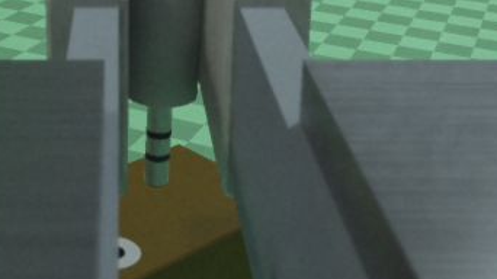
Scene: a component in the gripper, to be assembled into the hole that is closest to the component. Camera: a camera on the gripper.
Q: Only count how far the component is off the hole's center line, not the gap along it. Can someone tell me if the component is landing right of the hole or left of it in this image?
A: It's landing right of it.
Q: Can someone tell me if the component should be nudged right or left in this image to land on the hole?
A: It should be nudged left.
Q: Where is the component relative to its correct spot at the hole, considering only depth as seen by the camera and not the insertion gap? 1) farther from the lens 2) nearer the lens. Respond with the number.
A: 1
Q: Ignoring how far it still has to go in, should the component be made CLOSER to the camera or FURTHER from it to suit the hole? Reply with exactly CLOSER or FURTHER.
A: CLOSER
